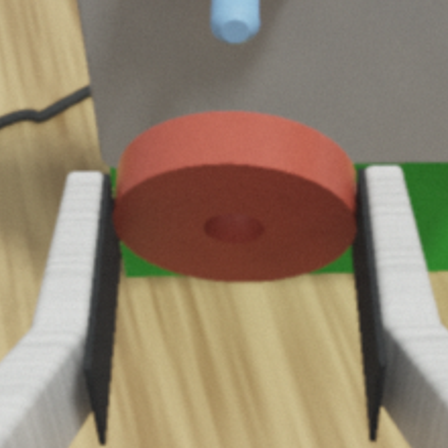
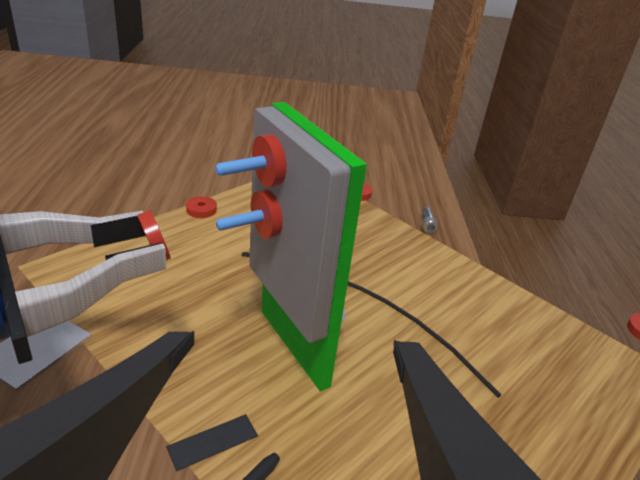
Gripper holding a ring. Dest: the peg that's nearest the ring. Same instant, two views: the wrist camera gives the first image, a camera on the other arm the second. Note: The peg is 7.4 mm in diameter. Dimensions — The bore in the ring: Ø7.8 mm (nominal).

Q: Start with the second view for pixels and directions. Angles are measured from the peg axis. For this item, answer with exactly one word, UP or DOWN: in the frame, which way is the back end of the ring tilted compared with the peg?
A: DOWN

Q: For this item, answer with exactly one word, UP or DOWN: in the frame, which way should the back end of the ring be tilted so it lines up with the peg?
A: UP

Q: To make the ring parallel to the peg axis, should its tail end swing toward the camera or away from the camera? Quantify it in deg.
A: toward, 11°

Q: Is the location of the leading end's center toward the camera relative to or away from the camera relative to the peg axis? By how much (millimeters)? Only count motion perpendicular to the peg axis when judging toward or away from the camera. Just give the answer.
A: toward, 1.8 mm
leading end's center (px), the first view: (236, 178)
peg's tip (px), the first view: (235, 31)
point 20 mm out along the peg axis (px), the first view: (235, 118)
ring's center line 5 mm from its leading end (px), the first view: (234, 211)
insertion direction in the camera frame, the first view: [0.00, -0.76, 0.65]
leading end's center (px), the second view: (160, 234)
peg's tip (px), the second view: (217, 225)
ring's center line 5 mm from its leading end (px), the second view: (152, 237)
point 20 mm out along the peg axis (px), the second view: (185, 232)
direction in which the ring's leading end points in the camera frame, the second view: [0.87, -0.39, 0.29]
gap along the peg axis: 35.3 mm
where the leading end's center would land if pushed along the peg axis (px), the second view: (217, 221)
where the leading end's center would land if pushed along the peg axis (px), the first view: (235, 15)

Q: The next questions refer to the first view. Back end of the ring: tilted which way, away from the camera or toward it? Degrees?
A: Away from the camera, 14°

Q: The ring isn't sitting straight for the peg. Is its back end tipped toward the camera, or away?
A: Away
